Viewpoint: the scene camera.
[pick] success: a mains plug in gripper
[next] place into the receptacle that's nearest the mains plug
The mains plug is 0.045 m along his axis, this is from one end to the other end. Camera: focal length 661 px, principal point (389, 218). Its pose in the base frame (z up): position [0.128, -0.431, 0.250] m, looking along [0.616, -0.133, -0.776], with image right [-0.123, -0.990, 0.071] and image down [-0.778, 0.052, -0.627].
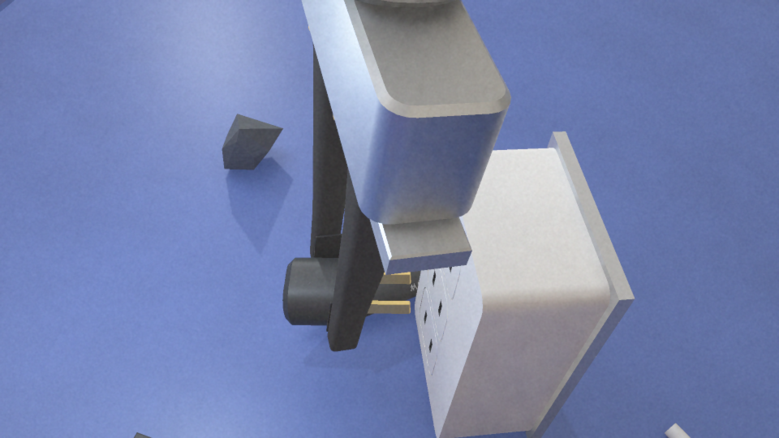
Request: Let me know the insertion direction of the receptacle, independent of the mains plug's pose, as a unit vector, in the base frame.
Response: [0.00, -1.00, 0.00]
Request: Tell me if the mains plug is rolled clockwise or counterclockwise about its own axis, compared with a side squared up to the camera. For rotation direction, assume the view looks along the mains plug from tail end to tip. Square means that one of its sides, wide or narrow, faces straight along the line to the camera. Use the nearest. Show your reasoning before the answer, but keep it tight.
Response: Across its tip, its midline runs from (410, 309) to (410, 276)
Square to the camera, that would run from (410, 312) to (410, 272)
So it's rolled about 32° counterclockwise
=> counterclockwise
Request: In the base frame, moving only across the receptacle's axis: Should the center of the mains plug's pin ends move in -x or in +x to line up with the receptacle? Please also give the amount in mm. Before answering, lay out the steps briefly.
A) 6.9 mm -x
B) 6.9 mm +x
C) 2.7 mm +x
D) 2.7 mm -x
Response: Move down in the image ≈ 0.9 mm, along [-0.85, 0.00, -0.53]
Move away from the camera ≈ -3.6 mm, along [0.53, 0.00, -0.85]
x: 0.9 × -0.85 + -3.6 × 0.53 = -2.7 mm
=> D
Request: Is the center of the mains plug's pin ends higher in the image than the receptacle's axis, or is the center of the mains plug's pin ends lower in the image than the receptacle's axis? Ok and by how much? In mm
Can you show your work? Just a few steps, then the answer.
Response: Tip at (410, 292), receptacle at (437, 293)
Gap along the axis ≈ 9.0 mm
Pushed straight in, it lands at (434, 290)
Its miss has a component of 2.5 px up in the image
Scale that way ≈ 2.79 px/mm
Offset = 2.5 / 2.79 = 0.9 mm
=> higher, 0.9 mm
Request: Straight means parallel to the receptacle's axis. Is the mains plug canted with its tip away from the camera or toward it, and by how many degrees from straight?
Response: Tip toward the camera, 10°
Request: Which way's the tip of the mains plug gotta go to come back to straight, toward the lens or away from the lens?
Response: Away
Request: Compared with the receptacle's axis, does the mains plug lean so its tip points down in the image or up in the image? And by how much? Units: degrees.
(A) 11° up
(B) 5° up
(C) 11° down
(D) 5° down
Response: D
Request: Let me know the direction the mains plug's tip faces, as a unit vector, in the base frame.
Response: [-0.16, -0.98, 0.10]
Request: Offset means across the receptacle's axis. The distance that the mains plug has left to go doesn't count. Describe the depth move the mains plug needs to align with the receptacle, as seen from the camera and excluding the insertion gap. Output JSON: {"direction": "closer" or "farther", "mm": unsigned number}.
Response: {"direction": "closer", "mm": 3.6}
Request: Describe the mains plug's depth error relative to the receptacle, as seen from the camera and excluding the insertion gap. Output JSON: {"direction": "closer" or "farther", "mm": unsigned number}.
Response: {"direction": "farther", "mm": 3.6}
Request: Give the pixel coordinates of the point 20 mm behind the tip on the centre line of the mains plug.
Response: (355, 291)
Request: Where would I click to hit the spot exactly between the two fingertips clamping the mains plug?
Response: (332, 296)
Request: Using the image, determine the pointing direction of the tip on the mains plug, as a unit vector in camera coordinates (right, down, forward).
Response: [1.00, 0.01, -0.04]
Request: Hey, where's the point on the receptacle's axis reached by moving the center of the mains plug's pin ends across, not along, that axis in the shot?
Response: (412, 294)
